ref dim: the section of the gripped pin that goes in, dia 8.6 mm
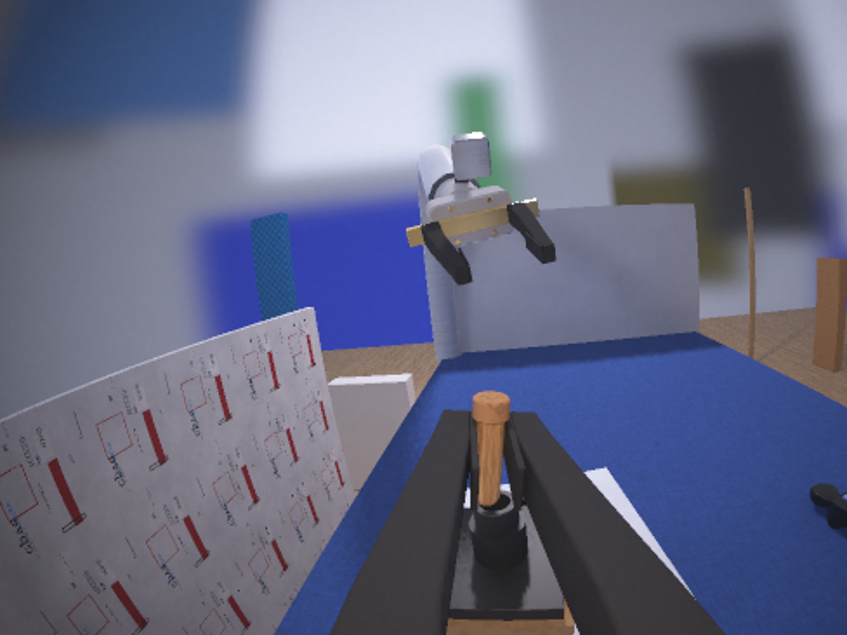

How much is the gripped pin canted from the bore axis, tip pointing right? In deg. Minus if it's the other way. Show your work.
Tip at [486, 503]
30 mm back along its center line: [490, 418]
If it were straight, that would be at [474, 419]
The difference has a component of 15.6 px right
At about 3.48 px/mm, that's 15.6 / 3.48 = 4.5 mm
Its upper end leans asin(4.5 / 30) = 9° that way, so its tip points left
So: -9

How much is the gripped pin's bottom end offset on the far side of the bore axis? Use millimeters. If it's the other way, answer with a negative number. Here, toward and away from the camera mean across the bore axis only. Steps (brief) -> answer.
Tip at [486, 503], bore at [494, 501]
Gap along the axis ≈ 2.4 mm
Pushed straight in, it lands at [486, 508]
Its miss has a component of 6.1 px towards the camera
Scale that way ≈ 1.76 px/mm
Offset = 6.1 / 1.76 = 3.5 mm
So: -3.5

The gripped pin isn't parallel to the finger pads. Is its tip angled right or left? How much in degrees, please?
0°
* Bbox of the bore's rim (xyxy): [479, 493, 510, 511]
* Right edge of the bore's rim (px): [510, 499]
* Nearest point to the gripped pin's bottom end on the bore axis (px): [494, 496]
